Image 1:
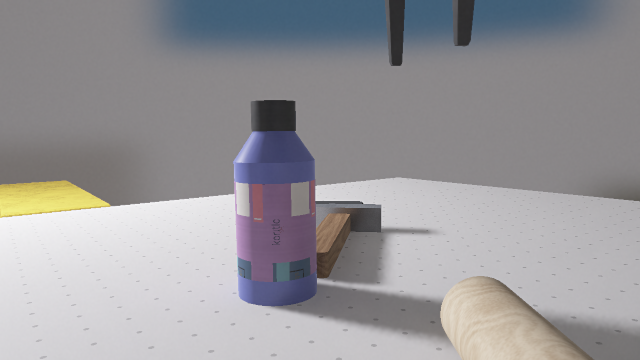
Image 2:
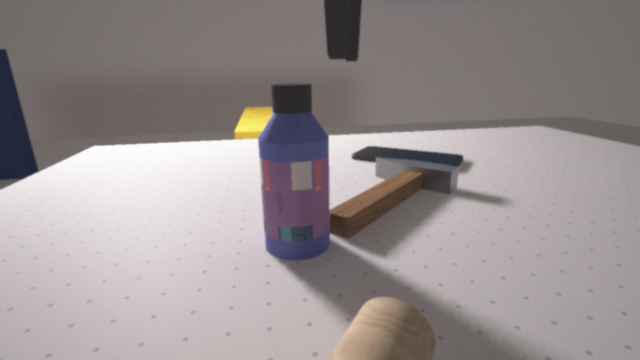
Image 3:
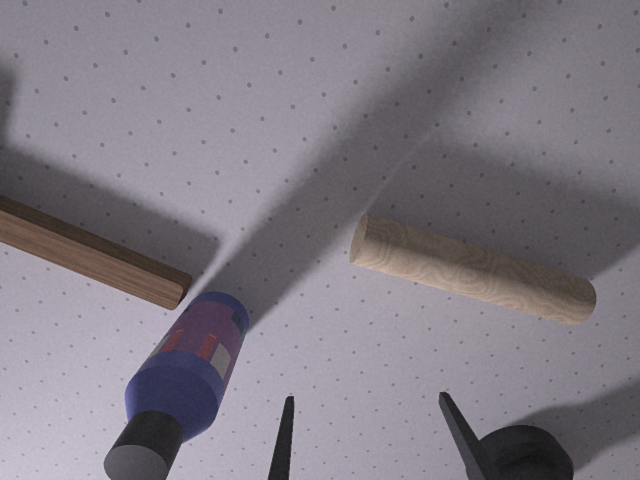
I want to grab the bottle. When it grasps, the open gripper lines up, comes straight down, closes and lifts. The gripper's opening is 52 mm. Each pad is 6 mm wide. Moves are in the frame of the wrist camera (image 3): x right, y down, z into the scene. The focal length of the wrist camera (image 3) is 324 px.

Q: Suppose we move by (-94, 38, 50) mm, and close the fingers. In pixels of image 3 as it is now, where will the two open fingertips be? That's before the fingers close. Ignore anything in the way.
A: (120, 425) and (221, 422)

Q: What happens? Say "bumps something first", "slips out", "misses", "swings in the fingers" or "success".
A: success

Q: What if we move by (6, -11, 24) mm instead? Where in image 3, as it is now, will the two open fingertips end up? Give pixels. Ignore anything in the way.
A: (313, 348) and (433, 345)

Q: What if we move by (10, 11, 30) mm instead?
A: (322, 392) and (437, 388)
